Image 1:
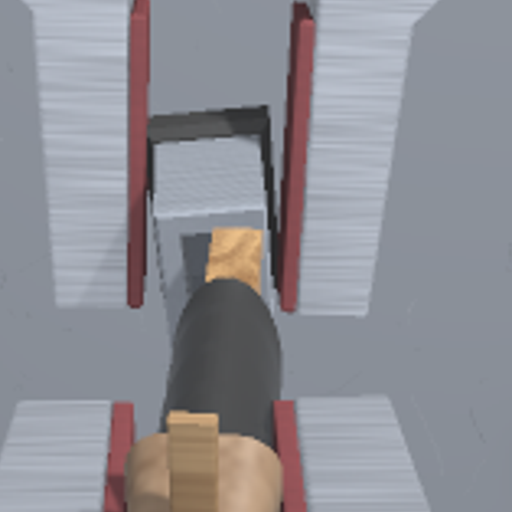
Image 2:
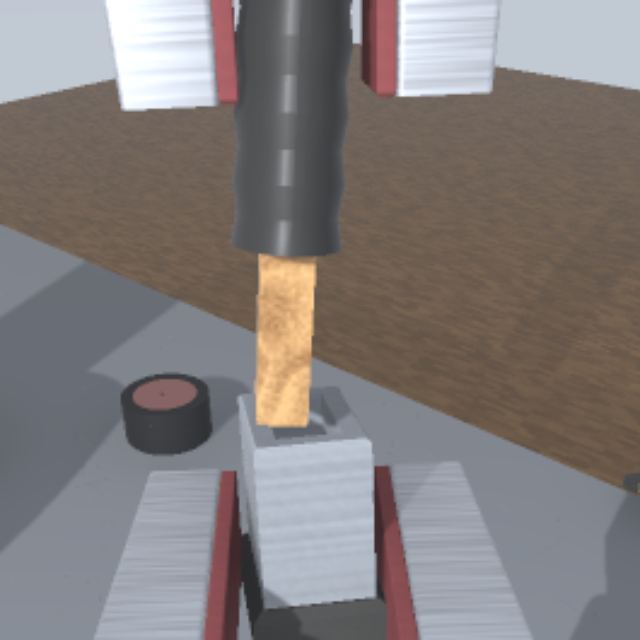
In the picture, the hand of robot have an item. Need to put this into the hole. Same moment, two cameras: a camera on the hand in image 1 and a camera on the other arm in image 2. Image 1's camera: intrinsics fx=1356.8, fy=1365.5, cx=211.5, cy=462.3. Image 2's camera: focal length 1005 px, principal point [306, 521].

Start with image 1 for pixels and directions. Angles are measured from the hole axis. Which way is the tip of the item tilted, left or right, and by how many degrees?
Right, 5.8 degrees
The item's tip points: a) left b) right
b
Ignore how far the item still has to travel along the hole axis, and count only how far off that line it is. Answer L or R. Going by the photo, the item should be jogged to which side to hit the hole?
L
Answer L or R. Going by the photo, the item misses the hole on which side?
R
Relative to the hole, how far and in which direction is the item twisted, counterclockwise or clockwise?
It's twisted 4.6° clockwise.
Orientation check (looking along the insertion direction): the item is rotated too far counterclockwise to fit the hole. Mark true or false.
False
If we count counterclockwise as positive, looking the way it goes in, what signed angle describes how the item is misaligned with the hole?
-4.6°
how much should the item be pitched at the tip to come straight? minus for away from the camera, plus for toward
-2.4°
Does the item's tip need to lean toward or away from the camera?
It needs to lean away from the camera.
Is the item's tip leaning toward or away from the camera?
It's leaning toward the camera.
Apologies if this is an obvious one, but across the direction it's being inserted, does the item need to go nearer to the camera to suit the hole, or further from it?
further
